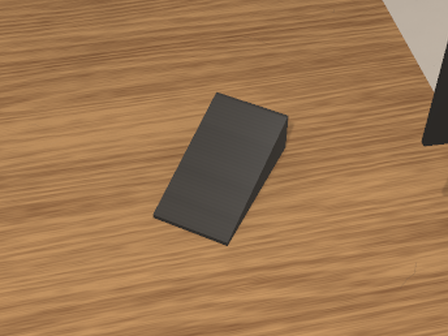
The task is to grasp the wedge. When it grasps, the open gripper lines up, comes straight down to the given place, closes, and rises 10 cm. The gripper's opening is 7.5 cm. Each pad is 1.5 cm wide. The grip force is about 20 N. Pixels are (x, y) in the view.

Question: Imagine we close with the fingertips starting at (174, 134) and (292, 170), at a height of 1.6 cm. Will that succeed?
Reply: Yes.
